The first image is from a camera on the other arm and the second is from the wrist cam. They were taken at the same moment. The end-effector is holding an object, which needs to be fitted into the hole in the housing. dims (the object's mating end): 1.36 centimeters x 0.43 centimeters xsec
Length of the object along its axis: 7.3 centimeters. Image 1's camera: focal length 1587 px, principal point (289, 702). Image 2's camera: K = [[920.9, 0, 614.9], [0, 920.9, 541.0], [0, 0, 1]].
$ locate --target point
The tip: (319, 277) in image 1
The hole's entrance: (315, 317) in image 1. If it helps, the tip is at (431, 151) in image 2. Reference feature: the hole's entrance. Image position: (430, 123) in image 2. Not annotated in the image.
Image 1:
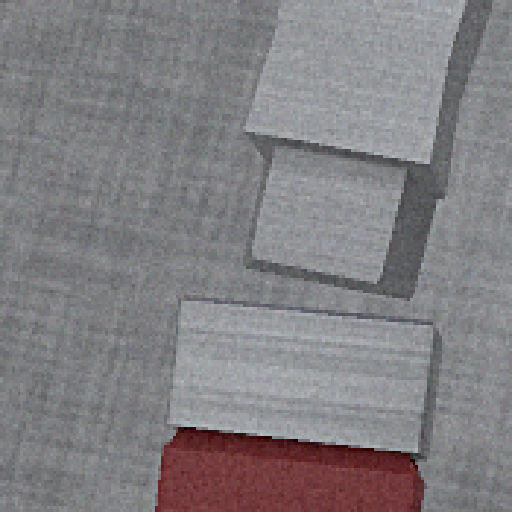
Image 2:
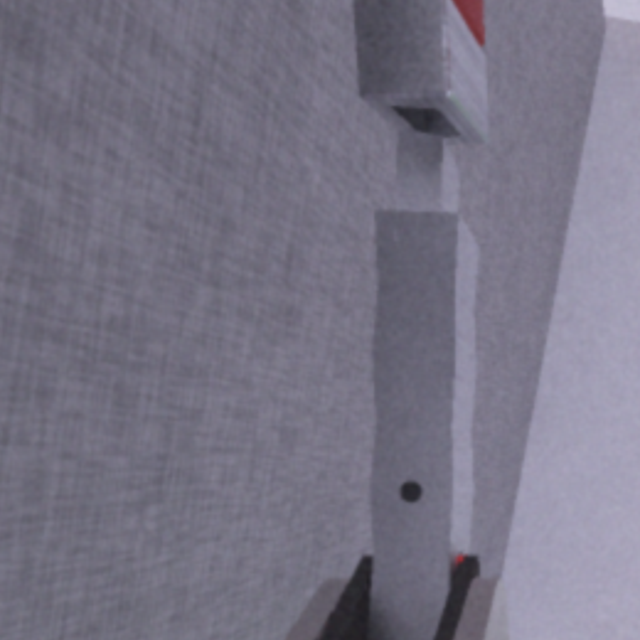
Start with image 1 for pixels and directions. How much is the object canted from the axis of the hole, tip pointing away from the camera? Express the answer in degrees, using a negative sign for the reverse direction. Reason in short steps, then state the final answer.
Tip at (319, 277)
10 mm back along its center line: (351, 143)
If it were straight, that would be at (336, 139)
The difference has a component of 1.1 px away from the camera
At about 3.35 px/mm, that's 1.1 / 3.35 = 0.3 mm
Its rear end leans asin(0.3 / 10) = 2° that way, so its tip points towards the camera
=> -2
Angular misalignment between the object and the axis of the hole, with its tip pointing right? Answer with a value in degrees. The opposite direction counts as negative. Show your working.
Tip at (319, 277)
10 mm back along its center line: (351, 143)
If it were straight, that would be at (336, 139)
The difference has a component of 15.7 px right
At about 13.62 px/mm, that's 15.7 / 13.62 = 1.2 mm
Its rear end leans asin(1.2 / 10) = 7° that way, so its tip points left
=> -7
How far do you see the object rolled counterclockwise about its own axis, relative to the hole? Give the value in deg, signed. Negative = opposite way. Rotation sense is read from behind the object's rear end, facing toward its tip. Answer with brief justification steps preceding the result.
Across its tip, its midline runs from (241, 262) to (400, 293)
Matched to the hole, that would run from (239, 260) to (400, 295)
So it's rolled about 4° clockwise
=> -4
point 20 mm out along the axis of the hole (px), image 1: (348, 39)
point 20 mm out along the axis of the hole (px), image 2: (440, 313)
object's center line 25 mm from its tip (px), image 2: (427, 383)
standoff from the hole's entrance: 2.9 mm
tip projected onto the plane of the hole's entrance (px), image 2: (430, 123)
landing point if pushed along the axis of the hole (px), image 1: (315, 317)
